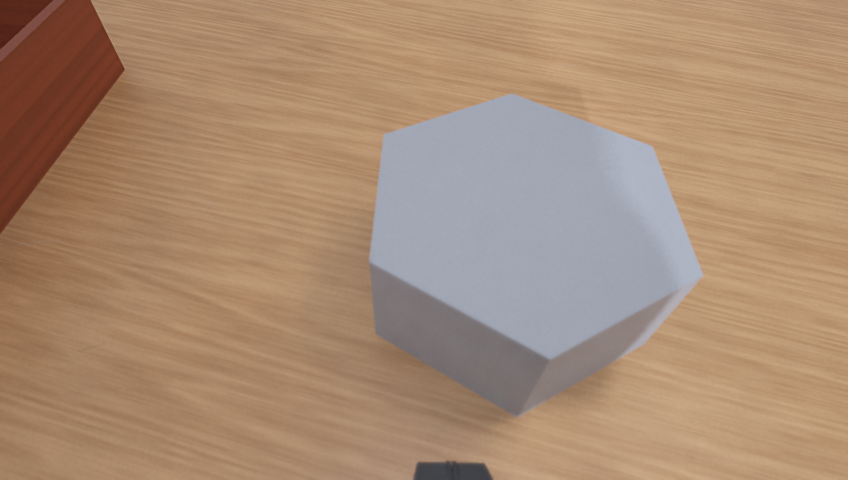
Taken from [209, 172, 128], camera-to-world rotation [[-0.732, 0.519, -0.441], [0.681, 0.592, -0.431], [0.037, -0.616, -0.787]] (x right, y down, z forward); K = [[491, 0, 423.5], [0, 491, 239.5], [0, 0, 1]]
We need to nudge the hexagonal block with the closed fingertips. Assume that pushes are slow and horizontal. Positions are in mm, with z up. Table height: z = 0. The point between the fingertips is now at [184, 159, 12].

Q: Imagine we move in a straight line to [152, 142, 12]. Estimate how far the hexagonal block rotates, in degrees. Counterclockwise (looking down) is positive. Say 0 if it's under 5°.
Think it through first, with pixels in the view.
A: The push goes from [450, 470] to [490, 330].
In the view, it goes mostly up.
The center of mass is at [514, 240]. Projected to the push's height, it's at [510, 252].
The push's line passes through the center of mass.
Pushing up, through the center of mass, slides it with almost no turn.
Answer: 0

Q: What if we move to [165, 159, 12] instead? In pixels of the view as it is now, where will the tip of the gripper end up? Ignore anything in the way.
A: [508, 411]

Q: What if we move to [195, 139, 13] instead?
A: [352, 434]

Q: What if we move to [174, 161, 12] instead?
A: [486, 442]
